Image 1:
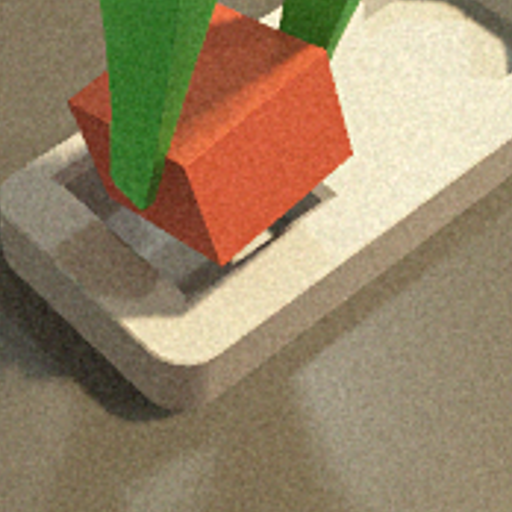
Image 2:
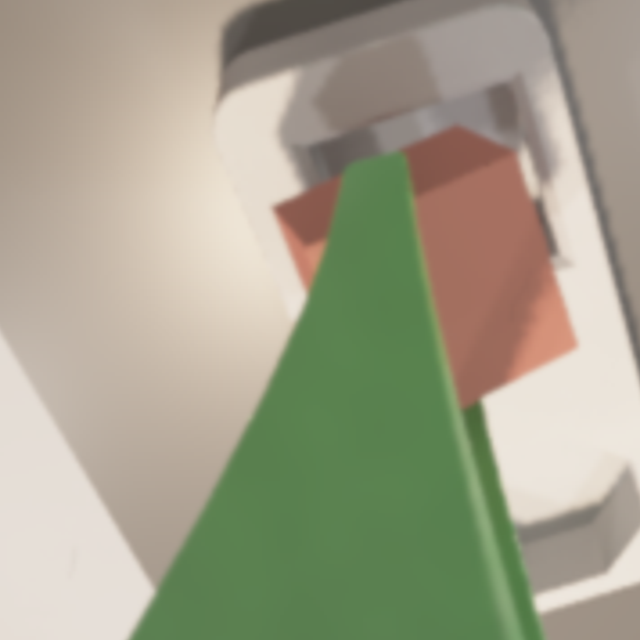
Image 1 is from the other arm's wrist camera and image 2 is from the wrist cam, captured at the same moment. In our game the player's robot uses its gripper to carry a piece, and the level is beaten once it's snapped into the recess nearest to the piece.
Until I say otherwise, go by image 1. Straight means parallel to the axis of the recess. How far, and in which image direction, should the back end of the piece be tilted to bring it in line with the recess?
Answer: 19.1° to the right
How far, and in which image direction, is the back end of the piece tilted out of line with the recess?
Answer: 19.1° to the left
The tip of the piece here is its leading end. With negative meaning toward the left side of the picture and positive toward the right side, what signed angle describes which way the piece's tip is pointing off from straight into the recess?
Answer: +19.1°
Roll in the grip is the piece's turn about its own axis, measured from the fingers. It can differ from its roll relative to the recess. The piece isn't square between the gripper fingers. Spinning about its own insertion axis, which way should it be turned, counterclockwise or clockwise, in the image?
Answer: counterclockwise
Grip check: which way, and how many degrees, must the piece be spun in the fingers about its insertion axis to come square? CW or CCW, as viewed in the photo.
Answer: CCW 2.4°
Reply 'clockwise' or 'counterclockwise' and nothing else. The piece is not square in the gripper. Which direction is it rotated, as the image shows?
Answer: clockwise
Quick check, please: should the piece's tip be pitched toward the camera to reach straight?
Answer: No
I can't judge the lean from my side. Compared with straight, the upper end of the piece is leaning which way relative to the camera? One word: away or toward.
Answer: away
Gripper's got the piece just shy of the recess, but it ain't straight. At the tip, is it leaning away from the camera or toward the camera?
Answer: Toward
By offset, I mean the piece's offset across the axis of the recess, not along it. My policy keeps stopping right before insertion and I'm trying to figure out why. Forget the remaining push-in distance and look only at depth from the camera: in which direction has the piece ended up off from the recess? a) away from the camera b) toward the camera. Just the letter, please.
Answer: b
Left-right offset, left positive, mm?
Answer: -7 mm
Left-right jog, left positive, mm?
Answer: 7 mm
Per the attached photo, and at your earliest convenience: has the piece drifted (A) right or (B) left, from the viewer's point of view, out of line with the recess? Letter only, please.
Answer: A
